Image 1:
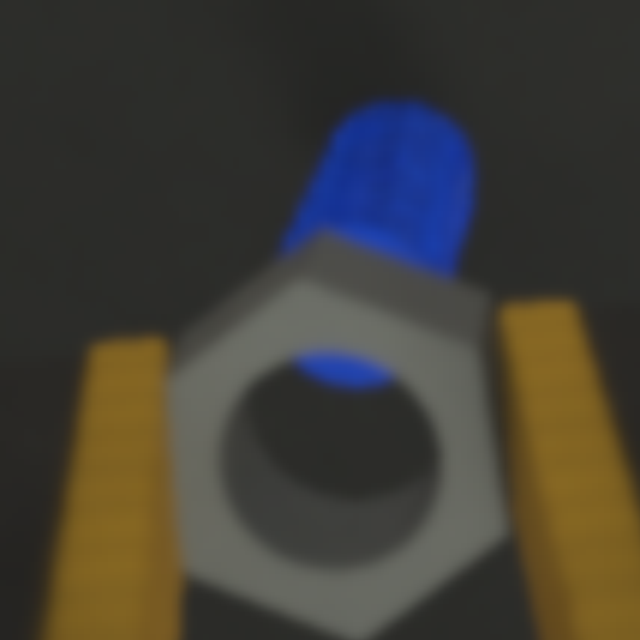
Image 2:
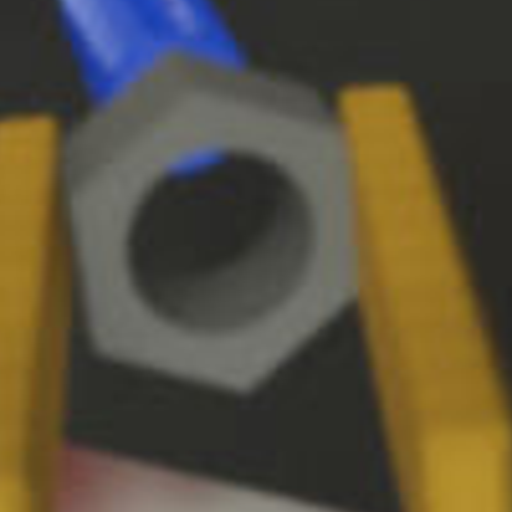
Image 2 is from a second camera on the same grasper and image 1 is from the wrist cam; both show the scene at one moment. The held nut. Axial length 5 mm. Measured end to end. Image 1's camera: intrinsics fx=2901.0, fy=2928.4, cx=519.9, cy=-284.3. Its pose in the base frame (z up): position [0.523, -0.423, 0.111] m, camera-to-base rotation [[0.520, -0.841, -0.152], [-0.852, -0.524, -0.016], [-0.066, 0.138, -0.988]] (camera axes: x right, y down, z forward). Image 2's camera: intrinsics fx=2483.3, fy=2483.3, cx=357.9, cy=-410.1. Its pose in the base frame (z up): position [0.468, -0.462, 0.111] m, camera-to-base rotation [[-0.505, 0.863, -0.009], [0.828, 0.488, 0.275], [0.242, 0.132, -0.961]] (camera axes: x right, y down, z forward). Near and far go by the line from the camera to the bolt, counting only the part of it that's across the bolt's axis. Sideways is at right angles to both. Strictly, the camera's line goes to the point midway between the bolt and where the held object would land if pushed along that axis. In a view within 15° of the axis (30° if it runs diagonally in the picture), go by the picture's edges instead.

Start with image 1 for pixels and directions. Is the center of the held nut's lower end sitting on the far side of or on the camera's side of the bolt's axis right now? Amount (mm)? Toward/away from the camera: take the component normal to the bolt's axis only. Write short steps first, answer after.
Image 1: leading end at (351,397), bolt at (353,304)
Image 2: leading end at (194,188), bolt at (180,102)
Let g be the gap along the axis, d the offset away from image 1's camera, and s the offset to the right in image 1
s ≈ 0.9 mm
In image 1 it looks 2.6 mm out along the axis: 0.35 g + 0.94 d - 0.01 s = 2.6
In image 2 it looks 2.9 mm out along the axis: 0.37 g - 0.66 d - 0.65 s = 2.9
Solving: g = 8.6 mm, d = -0.4 mm
Final answer: 0.4 mm to the camera's side
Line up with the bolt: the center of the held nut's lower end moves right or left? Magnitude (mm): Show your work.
Leading end at (351,397), bolt at (353,304)
Gap along the axis ≈ 8.7 mm
Pushed straight on, it lands at (383,301)
Its miss has a component of 27.4 px right
Scale that way ≈ 29.56 px/mm
Offset = 27.4 / 29.56 = 0.9 mm
Final answer: 0.9 mm left
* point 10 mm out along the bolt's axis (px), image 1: (313,416)
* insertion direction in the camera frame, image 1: [0.07, -0.14, 0.99]
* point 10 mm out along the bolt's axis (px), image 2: (229,195)
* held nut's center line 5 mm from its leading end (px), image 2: (220,241)
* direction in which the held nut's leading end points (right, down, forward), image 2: [-0.24, -0.13, 0.96]
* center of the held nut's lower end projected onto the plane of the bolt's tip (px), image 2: (155,108)
